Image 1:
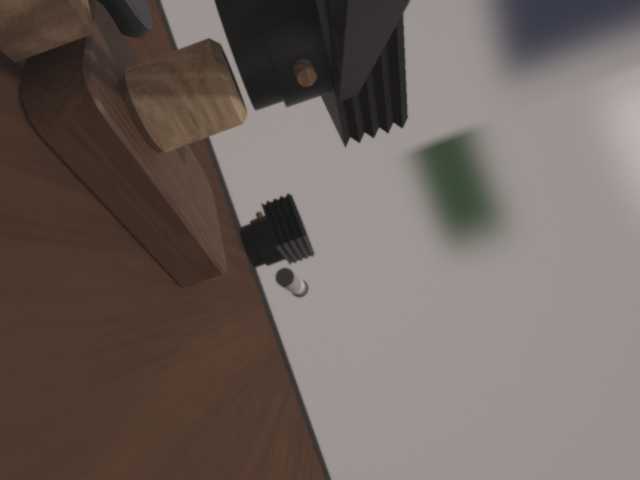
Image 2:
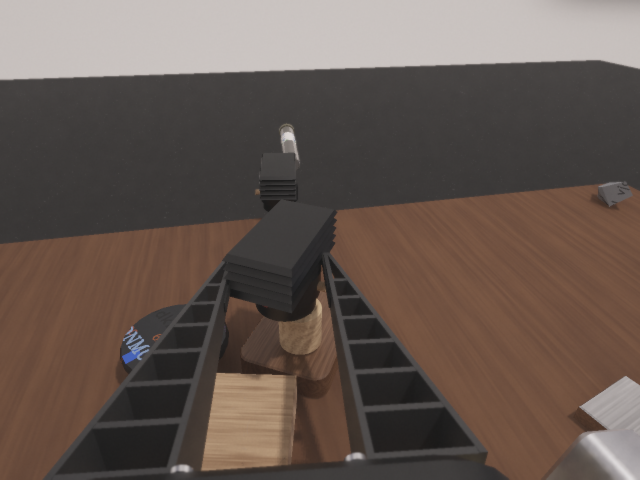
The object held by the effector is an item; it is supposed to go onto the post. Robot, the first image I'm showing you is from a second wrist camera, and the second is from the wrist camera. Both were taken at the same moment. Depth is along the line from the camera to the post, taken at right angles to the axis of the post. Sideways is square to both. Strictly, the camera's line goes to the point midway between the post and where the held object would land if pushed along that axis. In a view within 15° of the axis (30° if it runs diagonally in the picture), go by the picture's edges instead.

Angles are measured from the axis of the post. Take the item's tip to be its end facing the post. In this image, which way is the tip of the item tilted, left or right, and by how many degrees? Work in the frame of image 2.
Left, 1.7 degrees
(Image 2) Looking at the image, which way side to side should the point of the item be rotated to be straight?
Right
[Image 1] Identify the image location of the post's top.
(234,79)
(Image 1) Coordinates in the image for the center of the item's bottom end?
(235,54)
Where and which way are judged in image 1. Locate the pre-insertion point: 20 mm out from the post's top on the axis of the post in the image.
(308,52)
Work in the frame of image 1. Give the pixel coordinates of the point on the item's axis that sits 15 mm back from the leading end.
(290,35)
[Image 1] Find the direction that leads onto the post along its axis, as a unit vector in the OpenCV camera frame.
[-0.94, 0.35, -0.01]
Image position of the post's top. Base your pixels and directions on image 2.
(299,304)
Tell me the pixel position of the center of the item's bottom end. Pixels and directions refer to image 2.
(285,301)
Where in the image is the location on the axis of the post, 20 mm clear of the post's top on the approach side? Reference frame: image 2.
(299,271)
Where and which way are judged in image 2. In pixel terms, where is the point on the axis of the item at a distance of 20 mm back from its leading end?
(285,267)
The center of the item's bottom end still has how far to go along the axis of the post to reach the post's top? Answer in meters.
0.0024 m
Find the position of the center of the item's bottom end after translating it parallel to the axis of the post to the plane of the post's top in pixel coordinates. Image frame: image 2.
(286,305)
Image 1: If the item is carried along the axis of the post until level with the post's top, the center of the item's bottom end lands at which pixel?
(226,57)
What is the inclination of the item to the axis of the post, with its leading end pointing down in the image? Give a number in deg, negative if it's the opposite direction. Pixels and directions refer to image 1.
-1.4
